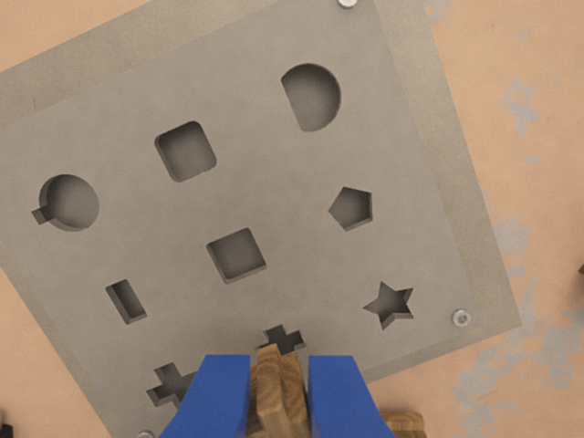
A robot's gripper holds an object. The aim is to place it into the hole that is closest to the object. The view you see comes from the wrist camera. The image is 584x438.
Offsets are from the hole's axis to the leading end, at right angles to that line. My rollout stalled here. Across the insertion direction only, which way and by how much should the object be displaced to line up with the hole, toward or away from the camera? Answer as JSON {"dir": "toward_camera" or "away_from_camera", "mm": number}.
{"dir": "away_from_camera", "mm": 3.4}

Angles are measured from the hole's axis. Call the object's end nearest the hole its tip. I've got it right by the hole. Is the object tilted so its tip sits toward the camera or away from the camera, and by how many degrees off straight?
Tip away from the camera, 7.0°

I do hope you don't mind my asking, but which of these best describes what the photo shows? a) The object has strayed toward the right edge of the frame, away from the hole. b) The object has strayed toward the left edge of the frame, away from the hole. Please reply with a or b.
b

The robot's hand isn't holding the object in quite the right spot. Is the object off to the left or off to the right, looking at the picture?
It's off to the left.

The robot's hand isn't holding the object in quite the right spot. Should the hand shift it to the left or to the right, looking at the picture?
It should shift it to the right.

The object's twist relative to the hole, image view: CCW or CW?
CW

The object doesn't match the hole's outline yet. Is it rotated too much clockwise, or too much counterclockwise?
It's rotated too much clockwise.

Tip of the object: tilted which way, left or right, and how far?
3.0° to the left

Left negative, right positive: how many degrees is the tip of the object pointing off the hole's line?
-3.0°

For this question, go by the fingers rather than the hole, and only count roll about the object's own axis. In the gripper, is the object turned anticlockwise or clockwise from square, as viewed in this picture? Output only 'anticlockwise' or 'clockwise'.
anticlockwise

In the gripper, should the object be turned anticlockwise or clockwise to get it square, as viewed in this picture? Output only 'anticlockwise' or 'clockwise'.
clockwise
